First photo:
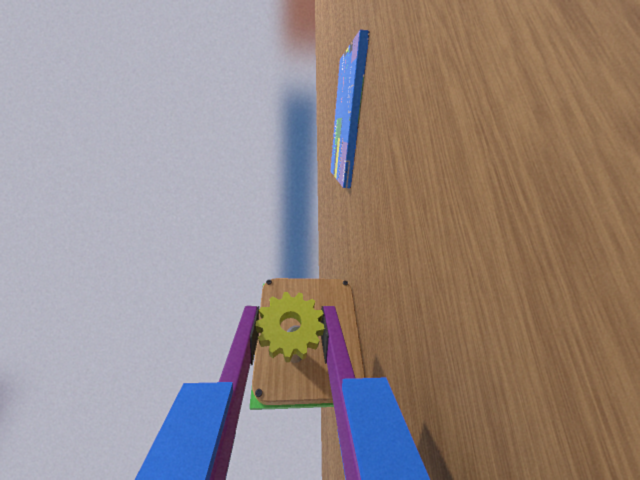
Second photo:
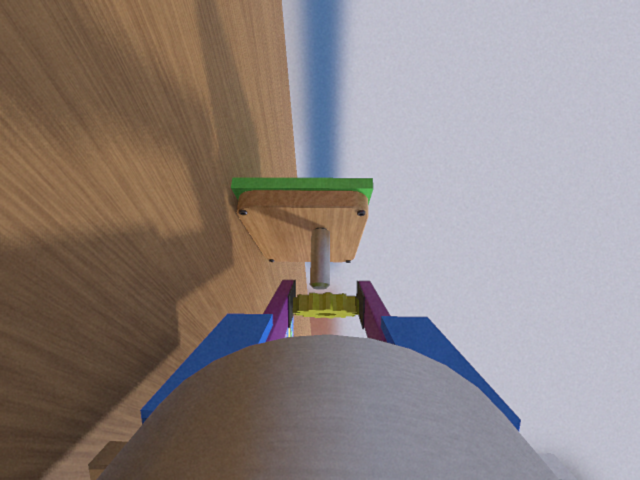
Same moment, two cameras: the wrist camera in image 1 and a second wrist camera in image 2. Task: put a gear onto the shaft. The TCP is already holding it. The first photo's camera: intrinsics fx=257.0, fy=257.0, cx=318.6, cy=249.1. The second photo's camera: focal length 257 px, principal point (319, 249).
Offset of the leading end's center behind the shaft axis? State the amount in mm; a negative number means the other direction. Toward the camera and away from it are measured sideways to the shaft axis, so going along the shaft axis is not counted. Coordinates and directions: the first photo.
+0.7
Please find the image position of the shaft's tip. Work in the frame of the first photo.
(296, 333)
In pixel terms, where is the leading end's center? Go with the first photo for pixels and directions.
(290, 328)
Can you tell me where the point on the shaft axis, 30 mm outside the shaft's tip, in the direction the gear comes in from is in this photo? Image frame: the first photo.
(298, 311)
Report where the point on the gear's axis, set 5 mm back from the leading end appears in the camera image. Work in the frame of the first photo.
(290, 324)
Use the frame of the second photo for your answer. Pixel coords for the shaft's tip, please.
(319, 288)
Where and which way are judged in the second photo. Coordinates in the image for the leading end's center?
(325, 298)
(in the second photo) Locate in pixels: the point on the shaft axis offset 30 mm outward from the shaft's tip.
(318, 338)
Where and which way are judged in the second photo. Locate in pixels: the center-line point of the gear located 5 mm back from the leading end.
(325, 307)
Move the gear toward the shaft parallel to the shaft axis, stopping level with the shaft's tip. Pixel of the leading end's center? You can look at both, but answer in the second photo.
(325, 288)
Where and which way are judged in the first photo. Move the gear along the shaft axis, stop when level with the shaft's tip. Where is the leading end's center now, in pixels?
(290, 332)
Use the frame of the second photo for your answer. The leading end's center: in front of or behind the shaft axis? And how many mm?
0.8 mm behind
